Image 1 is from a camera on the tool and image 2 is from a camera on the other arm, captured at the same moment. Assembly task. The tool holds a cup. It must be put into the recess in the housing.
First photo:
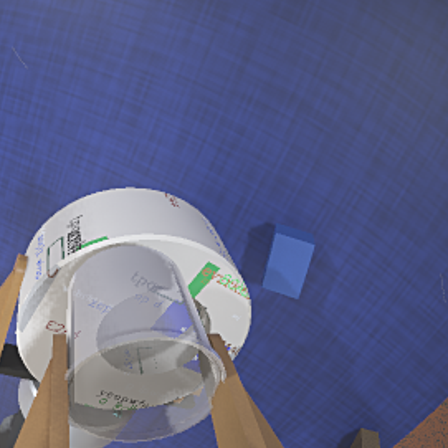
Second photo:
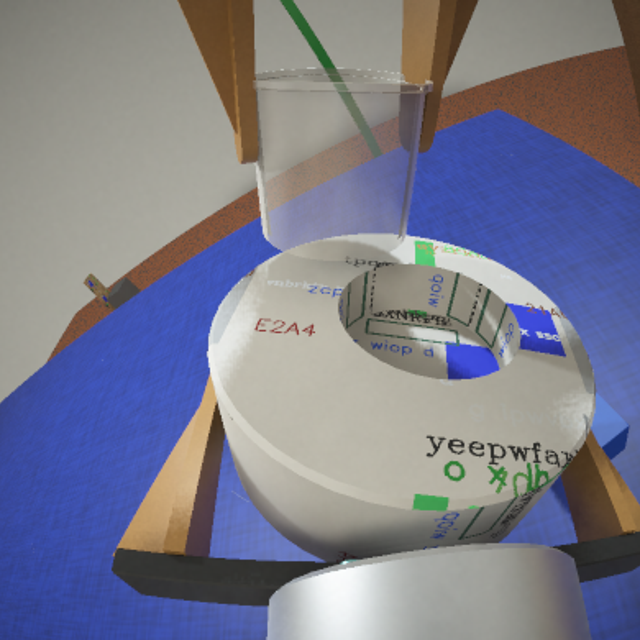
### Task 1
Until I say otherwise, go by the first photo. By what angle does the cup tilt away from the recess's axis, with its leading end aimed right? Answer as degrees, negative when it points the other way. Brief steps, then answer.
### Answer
Leading end at (126, 295)
30 mm back along its center line: (138, 361)
If it were straight, that would be at (139, 361)
The difference has a component of 0.7 px left
At about 3.44 px/mm, that's 0.7 / 3.44 = 0.2 mm
Its back end leans asin(0.2 / 30) = 0° that way
=> 0
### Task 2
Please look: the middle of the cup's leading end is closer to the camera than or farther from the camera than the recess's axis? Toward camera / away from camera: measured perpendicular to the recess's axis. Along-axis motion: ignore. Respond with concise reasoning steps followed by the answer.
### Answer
The first photo: leading end at (126, 295), recess at (154, 336)
The second photo: leading end at (334, 226), recess at (431, 312)
Let g be the gap along the axis, d the offset away from the first photo's camera, and s the offset to the right in the first photo
s ≈ -6.7 mm
In the first photo it looks -15.6 mm out along the axis: 0.72 g + 0.69 d + 0.02 s = -15.6
In the second photo it looks 18.1 mm out along the axis: 0.82 g - 0.34 d + 0.46 s = 18.1
Solving: g = 11.5 mm, d = -34.5 mm
=> Closer
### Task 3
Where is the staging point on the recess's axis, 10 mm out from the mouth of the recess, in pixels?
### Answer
(158, 354)
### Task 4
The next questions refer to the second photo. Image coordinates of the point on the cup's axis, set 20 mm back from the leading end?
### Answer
(335, 159)
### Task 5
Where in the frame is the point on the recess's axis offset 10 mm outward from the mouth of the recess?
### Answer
(438, 279)
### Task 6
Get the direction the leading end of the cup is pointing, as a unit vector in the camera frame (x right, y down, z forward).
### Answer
[0.01, 0.67, 0.74]
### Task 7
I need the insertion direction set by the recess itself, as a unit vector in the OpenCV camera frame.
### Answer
[0.00, 0.67, 0.74]
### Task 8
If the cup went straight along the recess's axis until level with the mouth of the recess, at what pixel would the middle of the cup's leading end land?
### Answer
(333, 260)
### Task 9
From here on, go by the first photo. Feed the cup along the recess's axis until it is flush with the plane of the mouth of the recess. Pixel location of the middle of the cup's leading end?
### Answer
(122, 275)
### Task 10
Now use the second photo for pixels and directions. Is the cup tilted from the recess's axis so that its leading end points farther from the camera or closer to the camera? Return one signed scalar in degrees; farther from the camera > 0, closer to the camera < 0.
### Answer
0
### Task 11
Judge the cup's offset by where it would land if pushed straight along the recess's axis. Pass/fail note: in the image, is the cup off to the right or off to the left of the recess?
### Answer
Off to the left
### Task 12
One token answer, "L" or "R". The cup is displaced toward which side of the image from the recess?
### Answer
L
